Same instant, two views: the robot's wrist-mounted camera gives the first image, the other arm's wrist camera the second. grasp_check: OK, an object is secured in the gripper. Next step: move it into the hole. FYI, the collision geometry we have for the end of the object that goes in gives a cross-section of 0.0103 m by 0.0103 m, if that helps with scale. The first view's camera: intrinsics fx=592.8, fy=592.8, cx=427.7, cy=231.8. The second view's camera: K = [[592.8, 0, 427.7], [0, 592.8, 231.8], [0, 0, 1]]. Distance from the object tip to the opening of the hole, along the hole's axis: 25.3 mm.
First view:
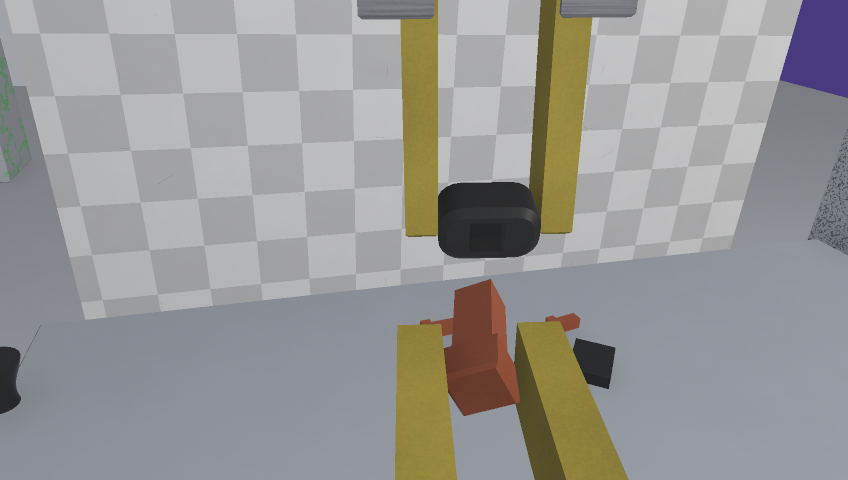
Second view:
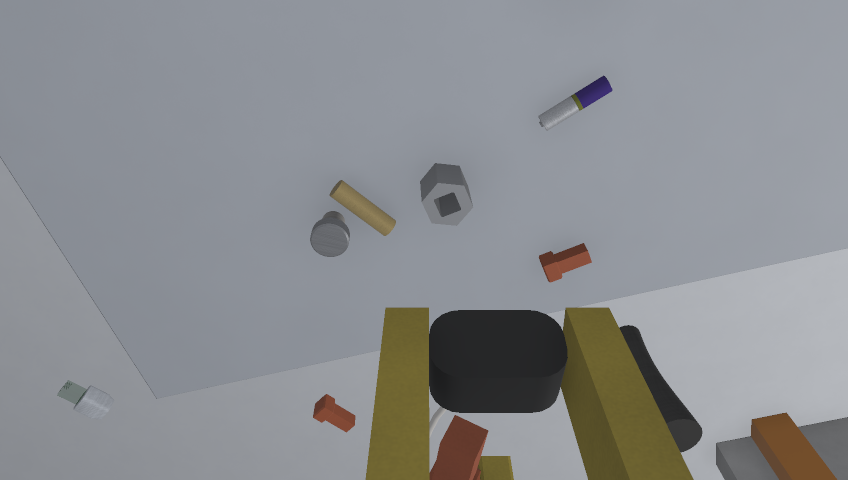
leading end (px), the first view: (480, 298)
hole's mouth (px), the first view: (487, 237)
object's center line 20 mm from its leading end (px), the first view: (480, 353)
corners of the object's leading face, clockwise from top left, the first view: (454, 290), (490, 278), (505, 306), (470, 316)
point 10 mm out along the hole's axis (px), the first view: (491, 259)
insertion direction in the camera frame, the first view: [-0.04, -0.61, 0.79]
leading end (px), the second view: (464, 436)
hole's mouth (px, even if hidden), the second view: (488, 384)
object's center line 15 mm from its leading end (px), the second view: (456, 466)
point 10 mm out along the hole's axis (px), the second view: (486, 407)
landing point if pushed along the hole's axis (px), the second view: (468, 382)
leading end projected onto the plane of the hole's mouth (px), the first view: (471, 239)

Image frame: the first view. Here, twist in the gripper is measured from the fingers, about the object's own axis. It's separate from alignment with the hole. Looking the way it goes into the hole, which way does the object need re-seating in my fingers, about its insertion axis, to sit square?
Clockwise

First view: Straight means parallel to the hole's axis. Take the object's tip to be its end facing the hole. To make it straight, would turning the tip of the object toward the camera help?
Yes

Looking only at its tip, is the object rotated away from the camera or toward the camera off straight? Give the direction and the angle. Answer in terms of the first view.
Away from the camera, 3.9°

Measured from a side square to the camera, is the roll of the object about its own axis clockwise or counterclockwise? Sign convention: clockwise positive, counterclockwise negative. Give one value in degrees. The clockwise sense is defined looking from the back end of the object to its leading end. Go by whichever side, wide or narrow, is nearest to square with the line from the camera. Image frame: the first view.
-22.7

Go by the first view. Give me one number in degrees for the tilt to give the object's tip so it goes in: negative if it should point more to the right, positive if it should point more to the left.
+5.7°

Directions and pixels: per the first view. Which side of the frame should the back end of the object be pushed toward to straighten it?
Right

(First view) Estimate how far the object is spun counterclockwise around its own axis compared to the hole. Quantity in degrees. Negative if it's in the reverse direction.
25.9

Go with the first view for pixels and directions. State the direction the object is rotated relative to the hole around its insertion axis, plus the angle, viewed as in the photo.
counterclockwise, 25.9°
